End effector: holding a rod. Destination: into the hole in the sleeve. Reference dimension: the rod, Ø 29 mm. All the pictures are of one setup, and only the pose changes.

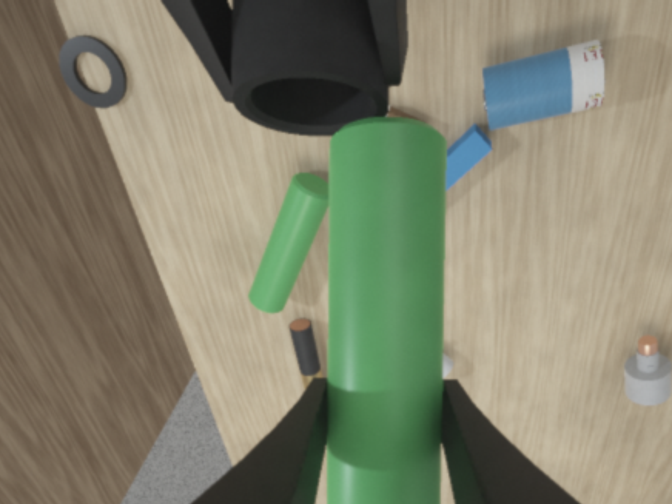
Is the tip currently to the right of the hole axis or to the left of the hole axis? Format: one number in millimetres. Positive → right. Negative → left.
18.9
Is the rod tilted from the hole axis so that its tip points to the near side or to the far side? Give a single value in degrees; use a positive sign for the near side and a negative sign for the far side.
0.0
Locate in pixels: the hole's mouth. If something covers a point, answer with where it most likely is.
(311, 108)
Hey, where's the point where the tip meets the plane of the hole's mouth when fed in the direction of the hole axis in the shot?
(388, 111)
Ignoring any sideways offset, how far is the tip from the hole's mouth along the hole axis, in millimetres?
6.3 mm

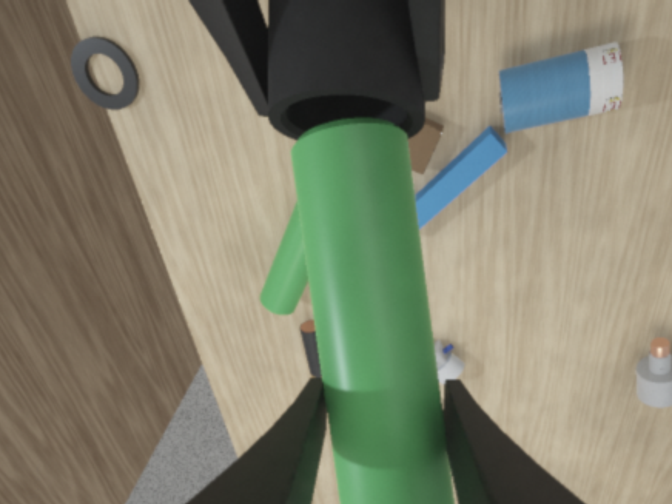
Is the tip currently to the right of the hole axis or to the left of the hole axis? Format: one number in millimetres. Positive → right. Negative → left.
0.3
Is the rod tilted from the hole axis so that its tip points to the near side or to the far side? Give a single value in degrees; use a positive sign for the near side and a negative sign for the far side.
-0.6
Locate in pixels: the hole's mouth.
(346, 123)
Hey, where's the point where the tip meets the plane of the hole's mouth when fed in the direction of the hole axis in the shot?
(348, 126)
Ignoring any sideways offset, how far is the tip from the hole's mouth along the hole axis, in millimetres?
3.0 mm

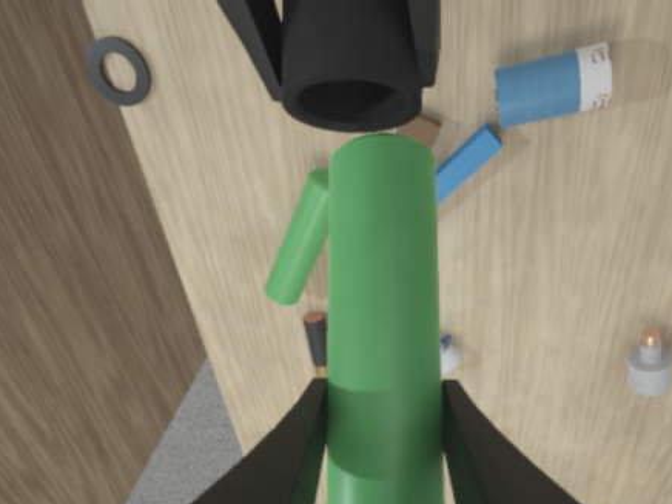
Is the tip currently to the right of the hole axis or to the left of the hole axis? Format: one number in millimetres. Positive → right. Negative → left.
8.4
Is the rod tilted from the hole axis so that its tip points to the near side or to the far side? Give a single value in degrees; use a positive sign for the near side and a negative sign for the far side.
-12.7
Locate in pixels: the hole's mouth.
(352, 107)
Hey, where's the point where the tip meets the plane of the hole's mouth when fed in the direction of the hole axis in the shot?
(383, 110)
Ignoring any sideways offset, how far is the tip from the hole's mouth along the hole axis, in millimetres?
13.3 mm

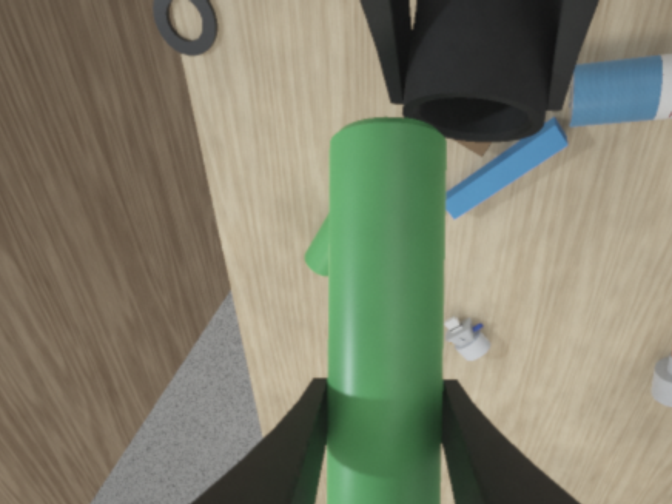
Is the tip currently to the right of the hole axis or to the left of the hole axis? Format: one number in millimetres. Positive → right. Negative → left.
-20.7
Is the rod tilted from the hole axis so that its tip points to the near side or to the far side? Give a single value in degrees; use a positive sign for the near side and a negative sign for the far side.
-3.6
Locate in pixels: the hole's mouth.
(471, 120)
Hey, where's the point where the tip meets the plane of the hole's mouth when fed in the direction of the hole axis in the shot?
(393, 92)
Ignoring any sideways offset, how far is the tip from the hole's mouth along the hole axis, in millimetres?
10.6 mm

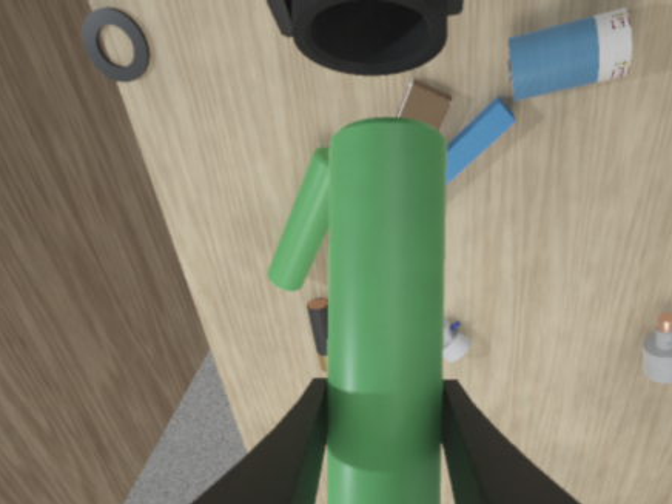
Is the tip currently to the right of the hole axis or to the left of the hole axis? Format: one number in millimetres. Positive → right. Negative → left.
4.8
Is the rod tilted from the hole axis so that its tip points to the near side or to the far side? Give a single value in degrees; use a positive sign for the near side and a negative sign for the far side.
0.0
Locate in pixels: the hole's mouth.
(369, 39)
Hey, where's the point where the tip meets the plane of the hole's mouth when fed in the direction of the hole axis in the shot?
(389, 40)
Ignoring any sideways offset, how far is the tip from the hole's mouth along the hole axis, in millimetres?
23.3 mm

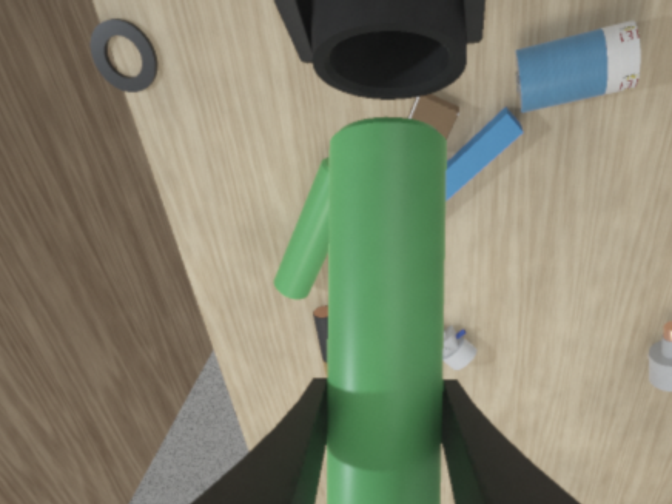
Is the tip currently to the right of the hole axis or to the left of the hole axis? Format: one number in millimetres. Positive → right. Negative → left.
0.0
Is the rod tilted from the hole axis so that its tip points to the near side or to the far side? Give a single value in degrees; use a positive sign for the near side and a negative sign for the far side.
0.0
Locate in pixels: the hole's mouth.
(389, 66)
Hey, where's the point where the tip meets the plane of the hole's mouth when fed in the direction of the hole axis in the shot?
(389, 66)
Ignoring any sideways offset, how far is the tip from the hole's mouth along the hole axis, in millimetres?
17.0 mm

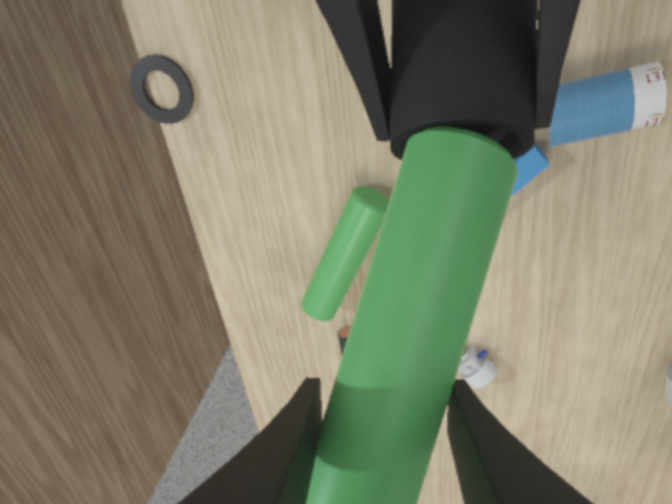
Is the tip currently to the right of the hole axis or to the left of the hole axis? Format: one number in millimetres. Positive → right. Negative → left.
0.9
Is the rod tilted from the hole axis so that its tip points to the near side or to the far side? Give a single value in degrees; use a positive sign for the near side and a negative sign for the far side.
-5.4
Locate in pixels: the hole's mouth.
(460, 147)
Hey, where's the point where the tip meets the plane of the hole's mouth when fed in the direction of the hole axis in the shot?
(464, 138)
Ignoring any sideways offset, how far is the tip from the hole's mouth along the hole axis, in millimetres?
3.7 mm

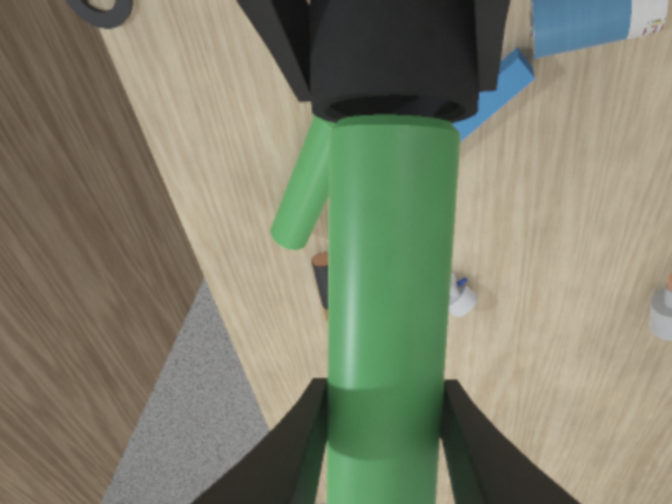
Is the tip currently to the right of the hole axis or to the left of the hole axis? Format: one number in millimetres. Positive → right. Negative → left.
0.2
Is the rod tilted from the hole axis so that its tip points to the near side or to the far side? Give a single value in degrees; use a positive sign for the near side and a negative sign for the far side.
3.4
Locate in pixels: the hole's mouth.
(394, 112)
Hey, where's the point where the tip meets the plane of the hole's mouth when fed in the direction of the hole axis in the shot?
(395, 107)
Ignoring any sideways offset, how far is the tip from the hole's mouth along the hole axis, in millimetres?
3.4 mm
